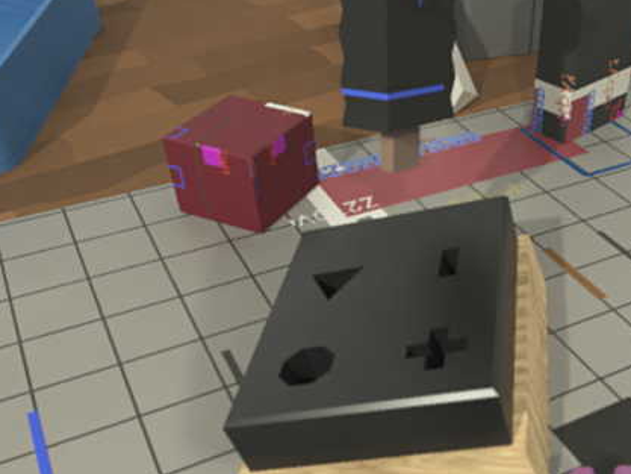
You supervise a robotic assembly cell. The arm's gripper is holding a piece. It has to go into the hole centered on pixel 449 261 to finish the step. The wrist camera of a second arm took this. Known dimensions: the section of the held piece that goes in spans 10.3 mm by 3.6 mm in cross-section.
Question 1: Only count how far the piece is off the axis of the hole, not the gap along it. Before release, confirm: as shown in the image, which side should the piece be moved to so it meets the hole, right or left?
Right

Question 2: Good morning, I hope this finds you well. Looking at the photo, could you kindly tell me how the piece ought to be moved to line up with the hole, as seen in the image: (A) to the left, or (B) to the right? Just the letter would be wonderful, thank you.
B

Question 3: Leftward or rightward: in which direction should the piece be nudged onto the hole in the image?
Rightward

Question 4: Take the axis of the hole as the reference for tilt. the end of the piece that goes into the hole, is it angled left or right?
left

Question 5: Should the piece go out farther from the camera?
No

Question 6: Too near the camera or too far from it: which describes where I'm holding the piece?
Too far from it.

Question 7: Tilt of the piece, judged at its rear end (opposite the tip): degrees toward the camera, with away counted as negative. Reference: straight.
-11°
